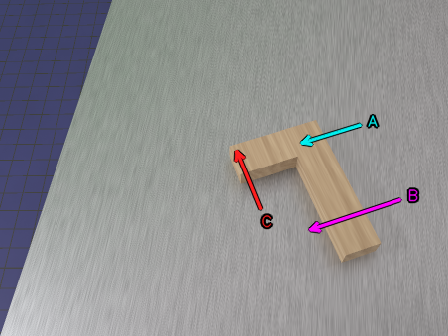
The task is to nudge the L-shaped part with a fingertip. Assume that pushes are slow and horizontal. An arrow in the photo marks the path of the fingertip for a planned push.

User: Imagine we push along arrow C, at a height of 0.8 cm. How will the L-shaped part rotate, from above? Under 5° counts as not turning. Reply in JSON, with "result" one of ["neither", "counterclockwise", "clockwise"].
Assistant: {"result": "clockwise"}
